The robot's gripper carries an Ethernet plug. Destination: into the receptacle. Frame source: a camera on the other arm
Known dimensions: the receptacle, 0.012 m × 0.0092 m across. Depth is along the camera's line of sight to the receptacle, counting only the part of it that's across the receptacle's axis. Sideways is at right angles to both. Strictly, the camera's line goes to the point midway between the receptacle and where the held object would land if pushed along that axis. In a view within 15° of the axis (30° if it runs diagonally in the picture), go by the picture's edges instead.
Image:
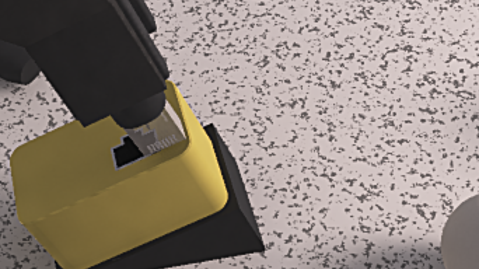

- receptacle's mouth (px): [135, 149]
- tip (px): [163, 138]
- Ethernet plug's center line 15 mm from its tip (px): [140, 107]
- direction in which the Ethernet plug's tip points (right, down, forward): [0.39, 0.51, 0.77]
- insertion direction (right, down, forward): [0.41, 0.58, 0.71]
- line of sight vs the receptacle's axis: 44.5°
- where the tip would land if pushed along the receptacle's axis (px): [166, 144]
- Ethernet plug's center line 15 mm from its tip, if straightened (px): [139, 103]

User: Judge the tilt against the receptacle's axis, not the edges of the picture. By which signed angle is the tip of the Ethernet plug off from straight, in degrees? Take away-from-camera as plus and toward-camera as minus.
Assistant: +5.2°

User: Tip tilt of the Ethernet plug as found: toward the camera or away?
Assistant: As found, the tip is tilted 5.2° away from the camera.

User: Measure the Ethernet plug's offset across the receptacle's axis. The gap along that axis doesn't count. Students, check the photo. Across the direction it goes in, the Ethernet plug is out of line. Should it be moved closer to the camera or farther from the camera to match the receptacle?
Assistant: Farther

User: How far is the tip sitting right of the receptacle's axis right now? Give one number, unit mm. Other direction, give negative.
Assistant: 7.5
